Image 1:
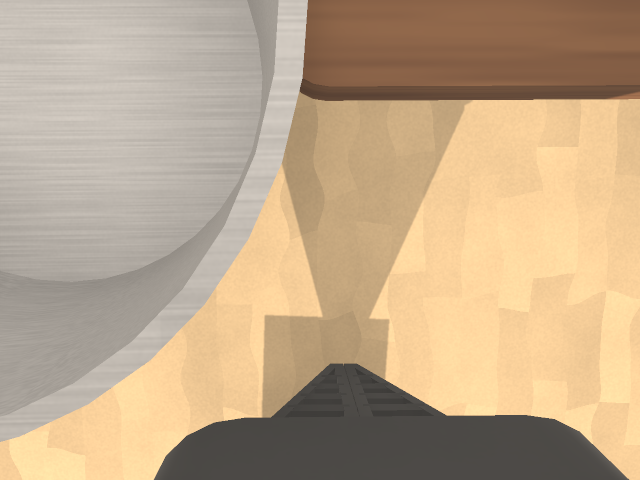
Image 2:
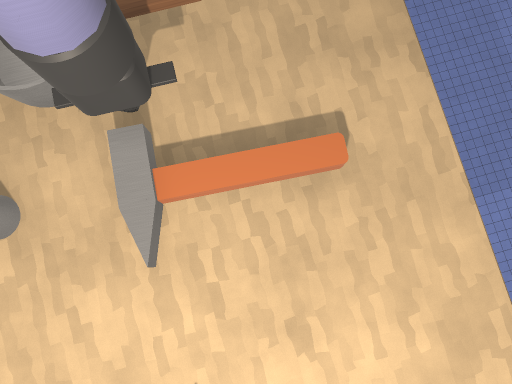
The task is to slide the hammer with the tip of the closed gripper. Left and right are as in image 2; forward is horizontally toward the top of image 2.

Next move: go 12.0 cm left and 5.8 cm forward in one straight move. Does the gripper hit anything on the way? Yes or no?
Yes
